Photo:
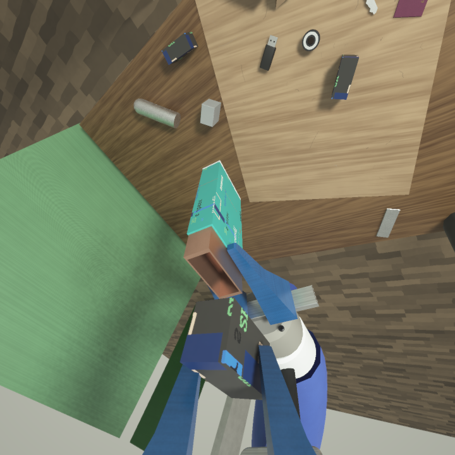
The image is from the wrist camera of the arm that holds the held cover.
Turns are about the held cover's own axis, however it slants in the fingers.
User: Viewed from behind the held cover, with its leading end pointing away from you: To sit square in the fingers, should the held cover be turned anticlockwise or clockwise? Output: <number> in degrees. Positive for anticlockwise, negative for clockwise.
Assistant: -26

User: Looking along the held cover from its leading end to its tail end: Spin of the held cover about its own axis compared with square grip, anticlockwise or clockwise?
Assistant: Clockwise
